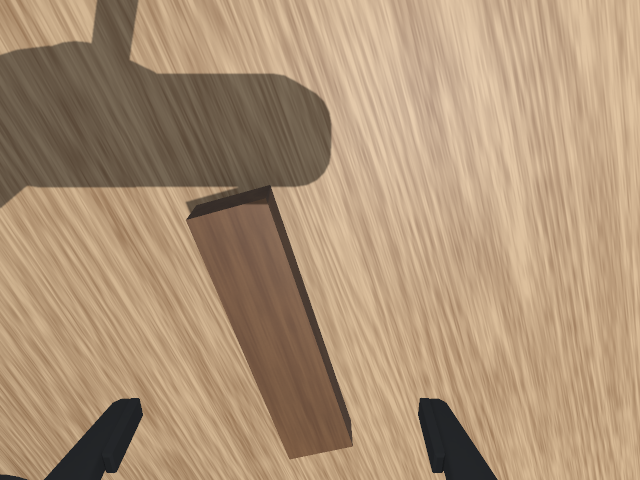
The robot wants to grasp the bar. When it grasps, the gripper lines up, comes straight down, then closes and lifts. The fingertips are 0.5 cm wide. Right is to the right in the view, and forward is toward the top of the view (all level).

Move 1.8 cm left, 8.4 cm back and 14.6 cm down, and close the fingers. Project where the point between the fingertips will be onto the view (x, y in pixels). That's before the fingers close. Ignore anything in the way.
(274, 333)

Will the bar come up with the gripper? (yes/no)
yes
